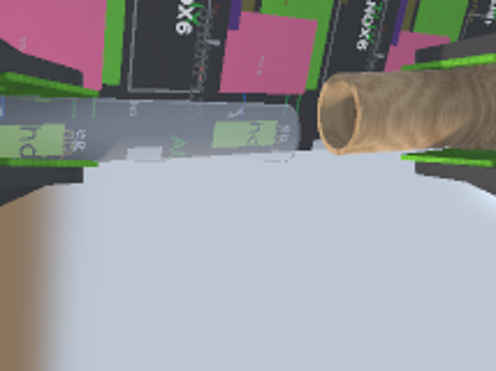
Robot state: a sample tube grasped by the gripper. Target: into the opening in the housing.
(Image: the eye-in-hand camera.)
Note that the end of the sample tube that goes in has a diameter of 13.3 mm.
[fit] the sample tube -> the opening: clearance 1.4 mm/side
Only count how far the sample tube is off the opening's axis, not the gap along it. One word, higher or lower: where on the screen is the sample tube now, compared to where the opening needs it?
lower
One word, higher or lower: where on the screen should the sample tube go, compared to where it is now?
higher
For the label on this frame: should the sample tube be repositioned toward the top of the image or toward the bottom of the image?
Top
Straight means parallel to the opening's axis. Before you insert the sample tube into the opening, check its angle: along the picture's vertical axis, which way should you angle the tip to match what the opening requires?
Up
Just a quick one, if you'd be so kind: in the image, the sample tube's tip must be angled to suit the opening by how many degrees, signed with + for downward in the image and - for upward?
-4°
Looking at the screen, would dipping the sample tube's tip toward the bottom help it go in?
No
